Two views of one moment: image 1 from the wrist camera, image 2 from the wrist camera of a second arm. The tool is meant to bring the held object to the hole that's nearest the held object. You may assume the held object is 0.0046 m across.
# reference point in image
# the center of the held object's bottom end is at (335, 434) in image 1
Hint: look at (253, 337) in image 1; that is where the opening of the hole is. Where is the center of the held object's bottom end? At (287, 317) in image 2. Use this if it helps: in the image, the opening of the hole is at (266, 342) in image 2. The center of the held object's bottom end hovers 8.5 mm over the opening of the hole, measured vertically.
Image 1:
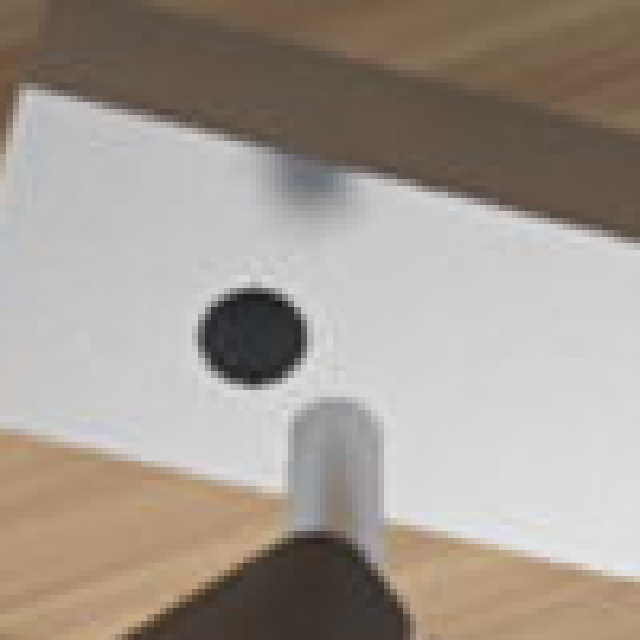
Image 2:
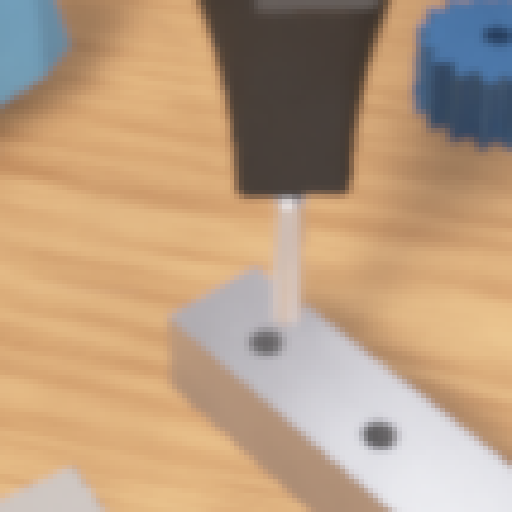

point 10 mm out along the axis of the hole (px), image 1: (247, 429)
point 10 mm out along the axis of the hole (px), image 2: (267, 295)
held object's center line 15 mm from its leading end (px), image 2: (289, 242)
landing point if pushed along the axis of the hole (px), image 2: (285, 357)
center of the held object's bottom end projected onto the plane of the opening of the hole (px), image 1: (336, 356)
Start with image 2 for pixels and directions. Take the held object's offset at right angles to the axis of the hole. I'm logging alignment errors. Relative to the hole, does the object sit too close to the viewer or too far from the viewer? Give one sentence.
It sits too close to the viewer.
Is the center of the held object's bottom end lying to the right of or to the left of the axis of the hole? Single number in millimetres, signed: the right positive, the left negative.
+3.0
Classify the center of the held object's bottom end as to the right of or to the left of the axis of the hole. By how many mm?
right, 3.0 mm
